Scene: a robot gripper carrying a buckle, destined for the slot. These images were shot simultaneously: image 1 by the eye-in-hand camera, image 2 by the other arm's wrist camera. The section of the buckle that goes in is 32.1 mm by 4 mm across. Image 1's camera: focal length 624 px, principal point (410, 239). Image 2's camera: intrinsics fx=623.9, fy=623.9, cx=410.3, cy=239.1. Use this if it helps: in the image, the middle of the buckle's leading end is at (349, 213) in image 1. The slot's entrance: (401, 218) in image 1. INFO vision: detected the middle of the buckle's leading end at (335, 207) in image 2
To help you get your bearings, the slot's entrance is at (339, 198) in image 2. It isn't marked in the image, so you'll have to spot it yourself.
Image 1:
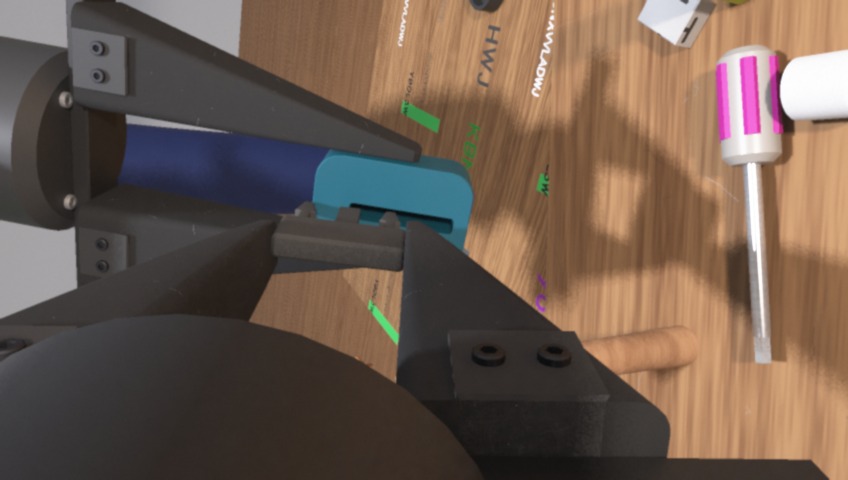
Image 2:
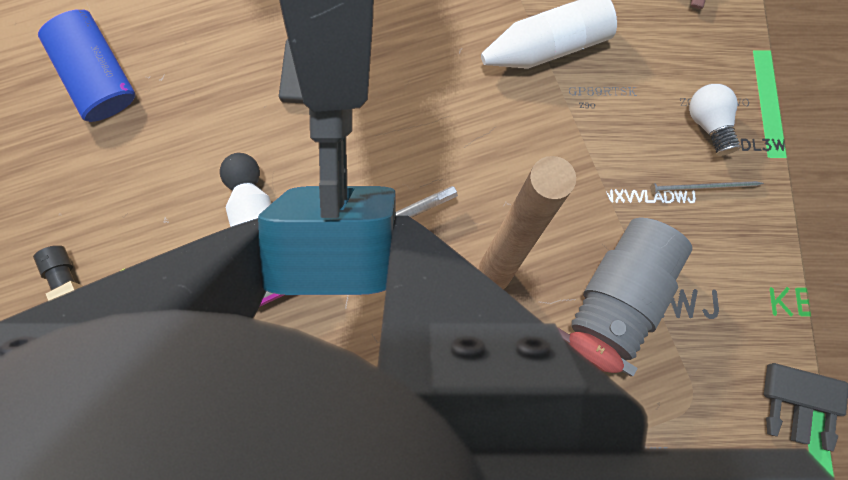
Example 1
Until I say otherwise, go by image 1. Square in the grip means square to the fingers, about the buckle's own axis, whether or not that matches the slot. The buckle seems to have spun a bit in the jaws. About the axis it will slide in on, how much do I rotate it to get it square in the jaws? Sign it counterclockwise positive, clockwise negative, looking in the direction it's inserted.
7°
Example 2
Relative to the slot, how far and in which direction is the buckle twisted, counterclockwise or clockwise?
It's twisted 2° counterclockwise.
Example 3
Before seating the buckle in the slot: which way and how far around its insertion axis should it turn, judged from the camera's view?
clockwise 2°
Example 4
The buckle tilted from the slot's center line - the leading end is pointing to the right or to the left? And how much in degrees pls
2° left
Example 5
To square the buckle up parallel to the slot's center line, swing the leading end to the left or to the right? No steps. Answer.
Right
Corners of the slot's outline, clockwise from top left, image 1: (349, 202), (454, 219), (451, 234), (347, 218)
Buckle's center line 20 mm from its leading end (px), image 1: (343, 236)
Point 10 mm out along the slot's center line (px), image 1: (399, 229)
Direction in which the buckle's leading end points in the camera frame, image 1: [0.00, -0.37, 0.93]
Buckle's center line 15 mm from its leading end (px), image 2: (333, 145)
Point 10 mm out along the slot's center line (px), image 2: (338, 161)
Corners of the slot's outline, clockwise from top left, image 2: (337, 188), (355, 188), (343, 210), (321, 210)
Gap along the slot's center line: 1 mm
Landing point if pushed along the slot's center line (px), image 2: (335, 209)
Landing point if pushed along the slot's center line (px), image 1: (350, 212)
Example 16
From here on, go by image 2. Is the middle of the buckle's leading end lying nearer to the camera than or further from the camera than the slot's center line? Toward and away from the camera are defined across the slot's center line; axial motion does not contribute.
Nearer
